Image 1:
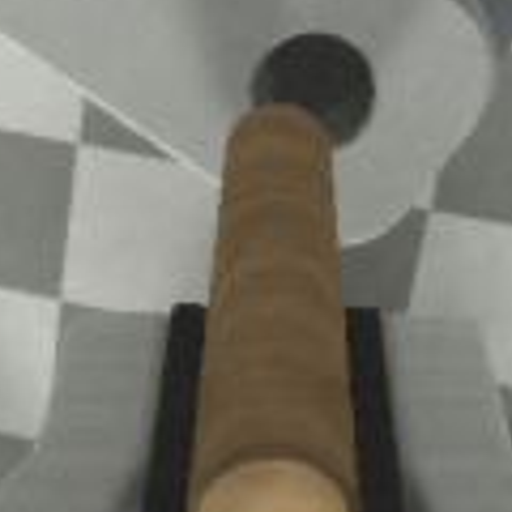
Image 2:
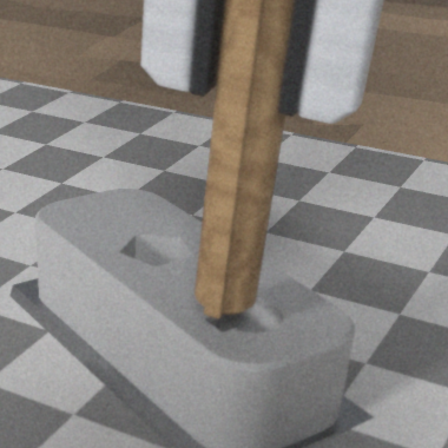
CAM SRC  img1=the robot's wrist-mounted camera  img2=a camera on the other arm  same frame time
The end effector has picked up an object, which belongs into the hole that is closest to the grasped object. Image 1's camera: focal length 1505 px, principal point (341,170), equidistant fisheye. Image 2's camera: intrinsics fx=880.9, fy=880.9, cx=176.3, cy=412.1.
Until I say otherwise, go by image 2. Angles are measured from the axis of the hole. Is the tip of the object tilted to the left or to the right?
The tip is tilted to the left.
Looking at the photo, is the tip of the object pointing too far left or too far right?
It's pointing too far left.
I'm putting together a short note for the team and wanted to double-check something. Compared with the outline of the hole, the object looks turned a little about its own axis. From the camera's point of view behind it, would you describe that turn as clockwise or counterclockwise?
Counterclockwise
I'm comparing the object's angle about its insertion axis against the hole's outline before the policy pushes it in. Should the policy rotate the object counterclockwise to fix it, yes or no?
No.
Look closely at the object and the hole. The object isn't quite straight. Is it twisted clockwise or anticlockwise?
anticlockwise
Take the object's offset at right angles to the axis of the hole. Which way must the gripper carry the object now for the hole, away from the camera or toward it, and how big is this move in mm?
Away from the camera, 3.4 mm.
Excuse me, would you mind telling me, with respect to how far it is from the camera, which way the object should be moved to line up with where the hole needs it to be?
Farther from the camera
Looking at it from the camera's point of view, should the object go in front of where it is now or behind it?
behind
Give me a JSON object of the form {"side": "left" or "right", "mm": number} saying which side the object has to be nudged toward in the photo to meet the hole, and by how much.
{"side": "right", "mm": 3.9}
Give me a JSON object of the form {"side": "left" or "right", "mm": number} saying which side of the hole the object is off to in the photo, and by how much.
{"side": "left", "mm": 3.9}
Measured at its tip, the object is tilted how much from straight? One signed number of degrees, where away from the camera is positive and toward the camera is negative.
+4°
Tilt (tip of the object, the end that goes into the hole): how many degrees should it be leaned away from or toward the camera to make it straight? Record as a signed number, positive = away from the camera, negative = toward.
-4°
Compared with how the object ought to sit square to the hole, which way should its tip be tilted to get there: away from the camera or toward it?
Toward it
